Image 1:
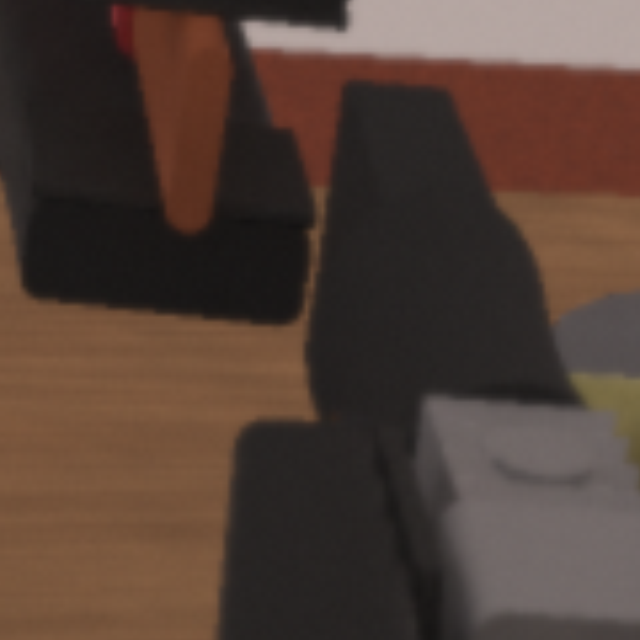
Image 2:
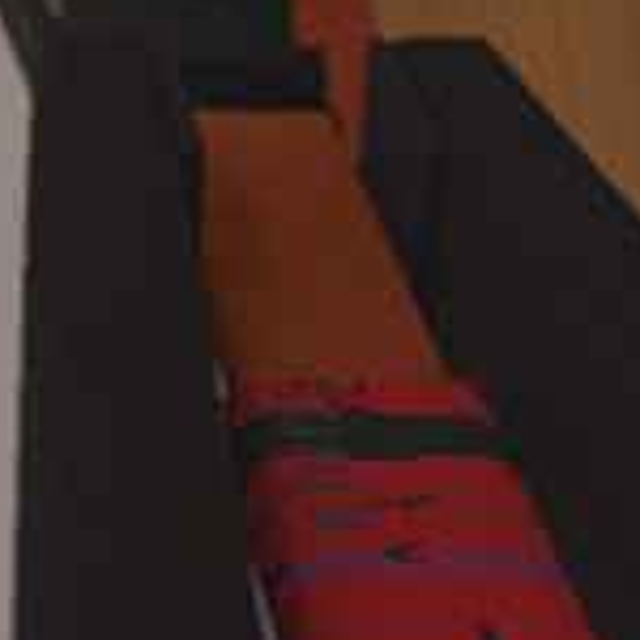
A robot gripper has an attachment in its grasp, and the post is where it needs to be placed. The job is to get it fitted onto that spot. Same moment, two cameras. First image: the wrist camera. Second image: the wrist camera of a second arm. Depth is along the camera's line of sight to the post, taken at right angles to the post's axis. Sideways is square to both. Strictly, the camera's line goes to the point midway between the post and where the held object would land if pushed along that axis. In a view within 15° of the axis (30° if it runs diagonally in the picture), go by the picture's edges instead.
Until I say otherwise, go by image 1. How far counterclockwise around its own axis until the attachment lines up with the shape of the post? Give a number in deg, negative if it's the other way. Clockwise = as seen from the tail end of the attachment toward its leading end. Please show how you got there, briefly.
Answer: Across its leading end, its midline runs from (325, 199) to (433, 207)
Matched to the post, that would run from (325, 197) to (432, 209)
So it's rolled about 1° counterclockwise
So: -1
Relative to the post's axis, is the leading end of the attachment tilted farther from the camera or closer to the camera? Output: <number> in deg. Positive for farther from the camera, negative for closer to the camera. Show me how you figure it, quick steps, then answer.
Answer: If it were straight, the attachment would be seen about 22° from end-on
It's seen about 25° from end-on
Its tail end leans 25 - 22 = 3° farther from the camera, so its leading end points closer to the camera
So: -3
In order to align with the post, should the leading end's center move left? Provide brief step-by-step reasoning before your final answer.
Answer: Leading end at (379, 203), post at (199, 140)
Gap along the axis ≈ 3.6 mm
Pushed straight on, it lands at (372, 184)
Its miss has a component of 155.1 px right
Scale that way ≈ 14.63 px/mm
Offset = 155.1 / 14.63 = 10.6 mm
So: yes
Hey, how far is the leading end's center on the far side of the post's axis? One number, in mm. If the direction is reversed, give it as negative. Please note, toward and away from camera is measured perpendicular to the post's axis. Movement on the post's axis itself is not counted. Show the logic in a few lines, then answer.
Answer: Image 1: leading end at (379, 203), post at (199, 140)
Image 2: leading end at (249, 267), post at (242, 132)
Let g be the gap along the axis, d the offset away from image 1's camera, and s the offset to the right in image 1
s ≈ 10.6 mm
In image 1 it looks 6.7 mm out along the axis: 0.35 g + 0.93 d - 0.05 s = 6.7
In image 2 it looks -9.1 mm out along the axis: 0.45 g - 0.63 d - 0.63 s = -9.1
Solving: g = 3.6 mm, d = 6.4 mm
So: 6.4
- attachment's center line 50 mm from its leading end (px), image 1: (502, 560)
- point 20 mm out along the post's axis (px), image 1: (223, 249)
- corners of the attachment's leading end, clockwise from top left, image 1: (342, 77), (451, 86), (415, 327), (308, 318)
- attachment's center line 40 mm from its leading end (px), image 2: (188, 52)
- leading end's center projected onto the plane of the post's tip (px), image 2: (258, 291)
